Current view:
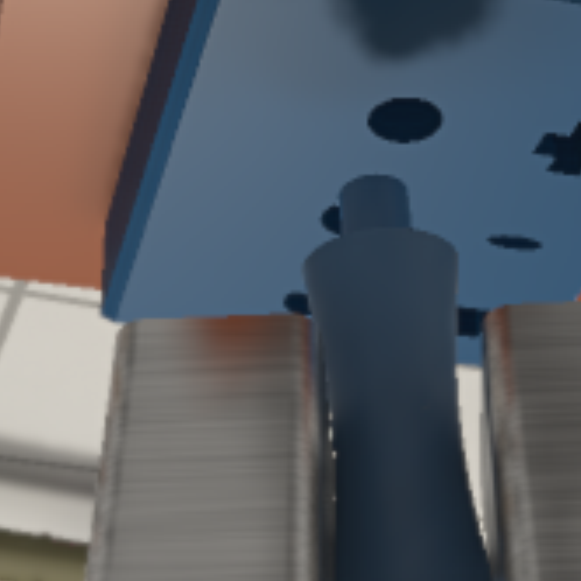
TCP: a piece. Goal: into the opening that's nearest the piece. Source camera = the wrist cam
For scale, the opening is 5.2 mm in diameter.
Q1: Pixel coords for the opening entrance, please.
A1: (405, 120)
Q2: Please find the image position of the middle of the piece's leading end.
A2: (373, 191)
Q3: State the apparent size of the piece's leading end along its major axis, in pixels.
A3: 70
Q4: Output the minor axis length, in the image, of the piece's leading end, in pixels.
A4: 36
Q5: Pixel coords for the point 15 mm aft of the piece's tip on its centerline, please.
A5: (393, 400)
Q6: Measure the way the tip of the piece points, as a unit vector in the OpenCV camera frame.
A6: [-0.10, -0.91, 0.40]
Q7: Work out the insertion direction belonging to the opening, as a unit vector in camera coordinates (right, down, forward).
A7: [-0.05, -0.89, 0.45]
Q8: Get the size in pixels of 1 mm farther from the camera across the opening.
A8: 8.8
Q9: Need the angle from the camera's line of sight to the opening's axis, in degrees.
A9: 53
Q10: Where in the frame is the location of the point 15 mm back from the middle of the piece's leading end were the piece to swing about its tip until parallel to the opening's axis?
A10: (380, 395)
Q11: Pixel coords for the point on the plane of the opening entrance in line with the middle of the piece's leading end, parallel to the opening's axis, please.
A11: (369, 97)
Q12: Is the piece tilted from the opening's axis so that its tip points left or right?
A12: left
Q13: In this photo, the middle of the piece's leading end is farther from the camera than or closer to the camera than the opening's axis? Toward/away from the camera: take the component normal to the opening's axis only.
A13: closer
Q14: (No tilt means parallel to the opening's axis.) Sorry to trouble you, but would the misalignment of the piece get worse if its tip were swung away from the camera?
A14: No
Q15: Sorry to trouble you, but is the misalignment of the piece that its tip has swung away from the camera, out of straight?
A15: No
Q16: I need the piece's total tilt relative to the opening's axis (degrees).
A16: 4
